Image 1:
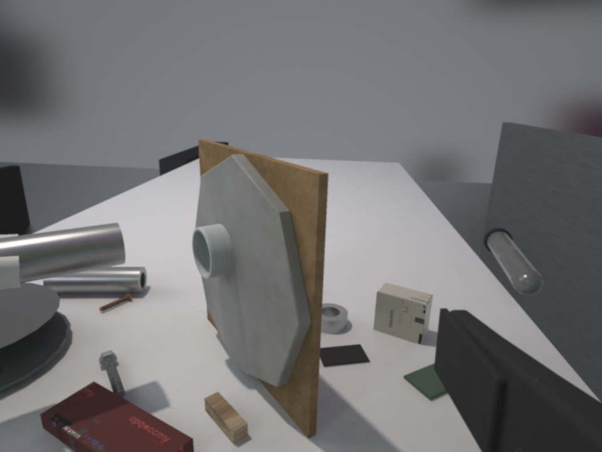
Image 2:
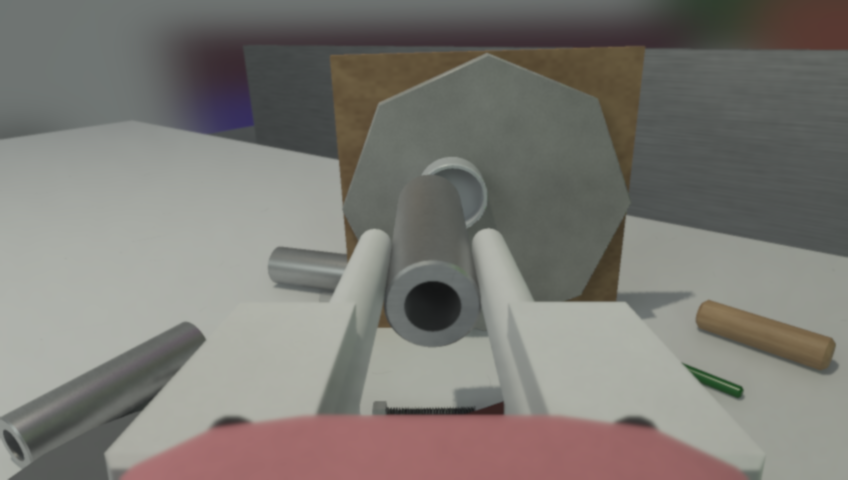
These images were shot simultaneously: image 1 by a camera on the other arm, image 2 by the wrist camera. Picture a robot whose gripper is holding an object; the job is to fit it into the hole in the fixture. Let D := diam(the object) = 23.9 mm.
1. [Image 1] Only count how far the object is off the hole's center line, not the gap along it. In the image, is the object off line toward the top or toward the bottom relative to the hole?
Toward the top

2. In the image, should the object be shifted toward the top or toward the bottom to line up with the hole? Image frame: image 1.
Toward the bottom

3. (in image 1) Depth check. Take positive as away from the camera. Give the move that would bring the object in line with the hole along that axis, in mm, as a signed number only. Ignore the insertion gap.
-6

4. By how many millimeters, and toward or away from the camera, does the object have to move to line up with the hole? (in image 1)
6 mm toward the camera.
